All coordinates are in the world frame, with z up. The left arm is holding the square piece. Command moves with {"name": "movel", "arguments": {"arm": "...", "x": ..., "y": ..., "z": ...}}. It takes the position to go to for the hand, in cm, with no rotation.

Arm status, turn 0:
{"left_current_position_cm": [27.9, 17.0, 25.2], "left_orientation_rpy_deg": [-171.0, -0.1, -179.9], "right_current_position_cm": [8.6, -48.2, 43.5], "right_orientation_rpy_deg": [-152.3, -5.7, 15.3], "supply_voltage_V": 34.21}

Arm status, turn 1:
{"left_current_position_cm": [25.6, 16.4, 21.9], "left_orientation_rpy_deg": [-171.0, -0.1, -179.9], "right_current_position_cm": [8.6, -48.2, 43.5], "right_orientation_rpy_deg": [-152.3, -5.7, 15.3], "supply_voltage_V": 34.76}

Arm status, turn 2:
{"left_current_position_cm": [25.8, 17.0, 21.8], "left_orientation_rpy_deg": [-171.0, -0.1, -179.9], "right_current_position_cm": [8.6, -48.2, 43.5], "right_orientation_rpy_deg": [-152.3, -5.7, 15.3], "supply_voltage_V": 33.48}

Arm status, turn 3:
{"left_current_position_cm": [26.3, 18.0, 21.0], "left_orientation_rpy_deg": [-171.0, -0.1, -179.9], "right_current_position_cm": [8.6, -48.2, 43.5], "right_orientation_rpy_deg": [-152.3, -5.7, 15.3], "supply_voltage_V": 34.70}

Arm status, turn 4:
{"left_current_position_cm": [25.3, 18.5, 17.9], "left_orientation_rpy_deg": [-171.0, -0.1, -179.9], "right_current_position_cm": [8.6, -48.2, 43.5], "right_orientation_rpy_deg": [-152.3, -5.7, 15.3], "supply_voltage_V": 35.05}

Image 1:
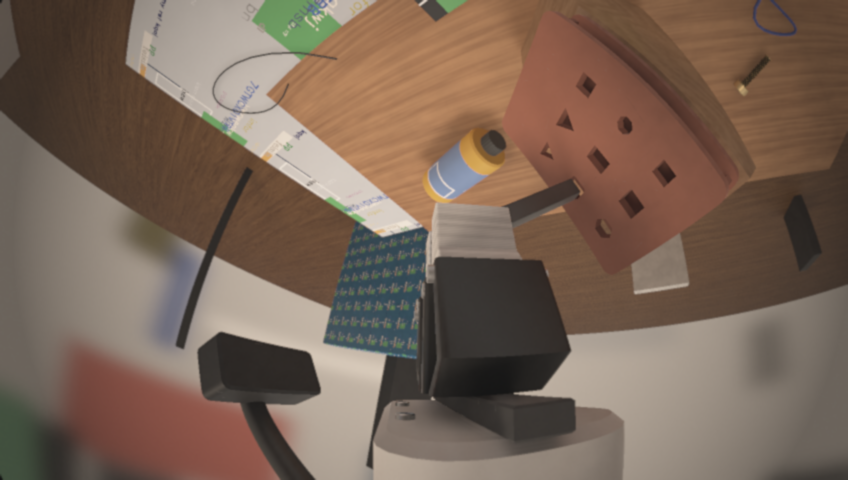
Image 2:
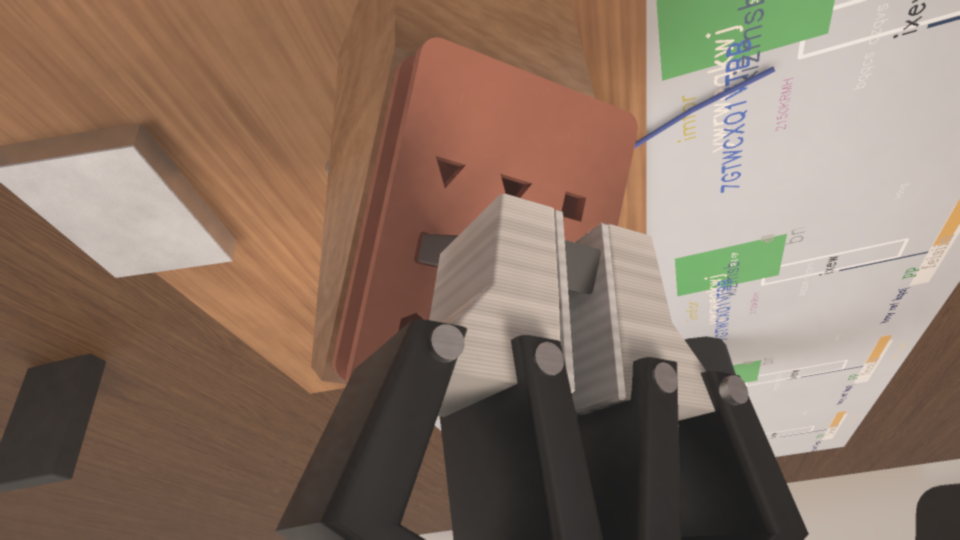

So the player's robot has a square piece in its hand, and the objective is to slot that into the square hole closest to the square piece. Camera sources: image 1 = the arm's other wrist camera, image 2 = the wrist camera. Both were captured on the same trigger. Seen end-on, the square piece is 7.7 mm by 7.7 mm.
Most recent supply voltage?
35.05 V
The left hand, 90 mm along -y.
{"name": "movel", "arguments": {"arm": "left", "x": 25.3, "y": 9.5, "z": 17.9}}
